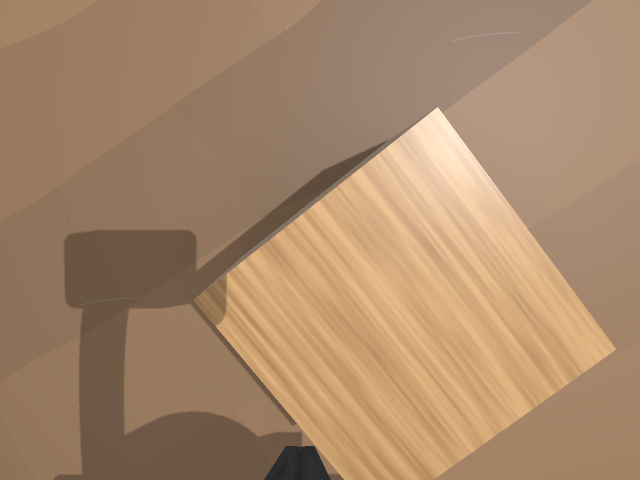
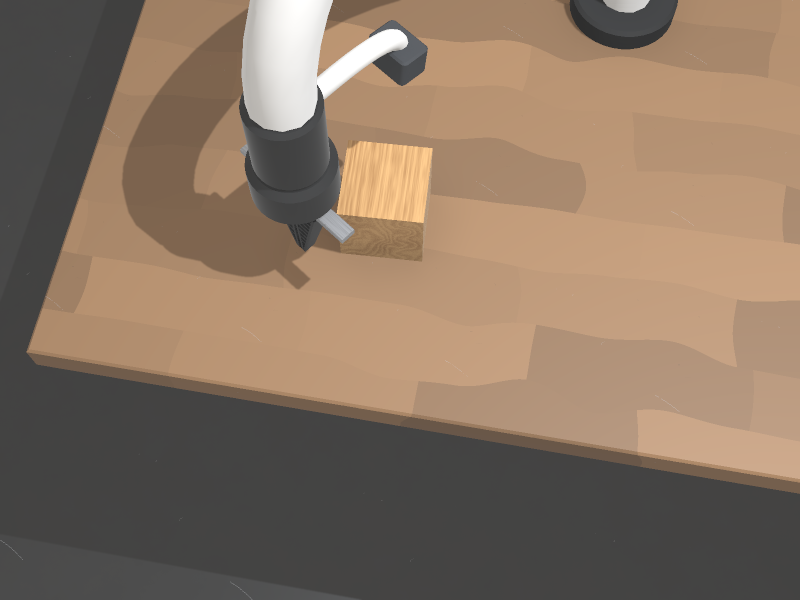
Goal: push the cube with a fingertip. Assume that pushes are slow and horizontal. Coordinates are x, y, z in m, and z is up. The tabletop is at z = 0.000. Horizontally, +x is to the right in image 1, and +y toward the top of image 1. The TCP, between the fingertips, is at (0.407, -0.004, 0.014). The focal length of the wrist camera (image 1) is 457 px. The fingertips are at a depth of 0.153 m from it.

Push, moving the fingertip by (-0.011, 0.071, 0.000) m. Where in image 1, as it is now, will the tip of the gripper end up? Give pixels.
(263, 250)

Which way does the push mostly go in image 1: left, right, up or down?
up

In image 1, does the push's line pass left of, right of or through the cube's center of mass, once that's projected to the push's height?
Left of it

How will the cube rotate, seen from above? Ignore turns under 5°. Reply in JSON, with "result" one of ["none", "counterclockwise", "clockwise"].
{"result": "clockwise"}
